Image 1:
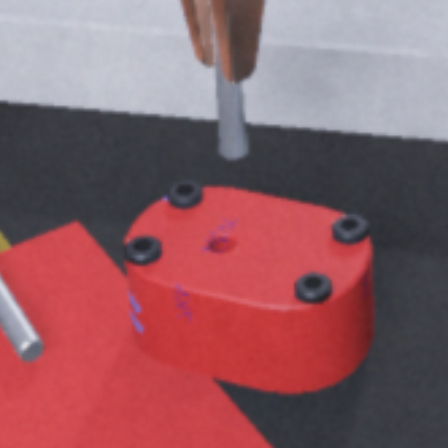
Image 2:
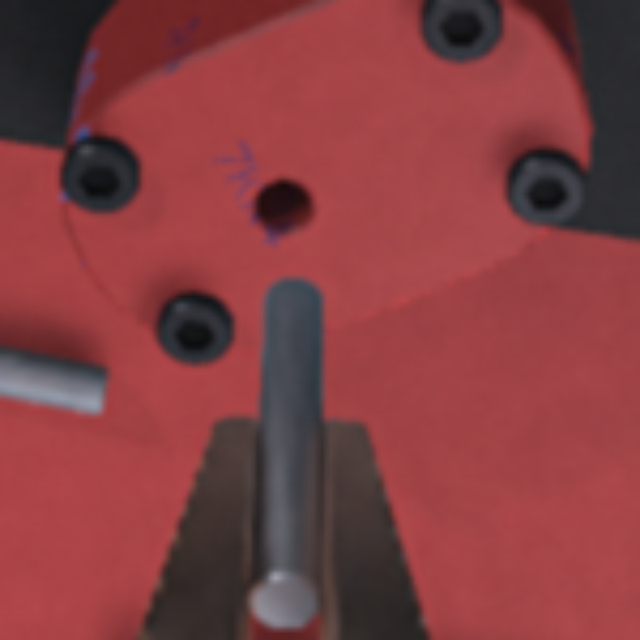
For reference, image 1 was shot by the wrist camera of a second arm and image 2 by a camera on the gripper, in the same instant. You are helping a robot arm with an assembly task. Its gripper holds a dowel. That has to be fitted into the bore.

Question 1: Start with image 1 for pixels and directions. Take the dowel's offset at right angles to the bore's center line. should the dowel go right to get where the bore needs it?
no
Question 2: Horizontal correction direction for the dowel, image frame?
left
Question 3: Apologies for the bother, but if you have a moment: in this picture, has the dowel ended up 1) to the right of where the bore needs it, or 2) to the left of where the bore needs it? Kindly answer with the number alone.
1
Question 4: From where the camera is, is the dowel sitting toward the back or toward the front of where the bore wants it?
back
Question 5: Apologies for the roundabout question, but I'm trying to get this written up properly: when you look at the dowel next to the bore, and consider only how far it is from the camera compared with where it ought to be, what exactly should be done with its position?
Move it closer to the camera
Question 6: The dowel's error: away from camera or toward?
Away from the camera.
